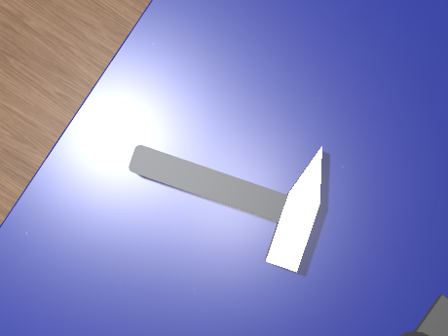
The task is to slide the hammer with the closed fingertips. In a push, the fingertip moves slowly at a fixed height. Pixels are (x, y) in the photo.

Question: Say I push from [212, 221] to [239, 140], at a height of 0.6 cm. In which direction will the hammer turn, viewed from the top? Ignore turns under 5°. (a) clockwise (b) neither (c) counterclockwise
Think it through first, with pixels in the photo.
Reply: In the photo, it goes mostly up.
The center of mass is at [289, 215].
The push's line passes left of the center of mass.
Pushing up, left of the center of mass, turns it clockwise.
Answer: a
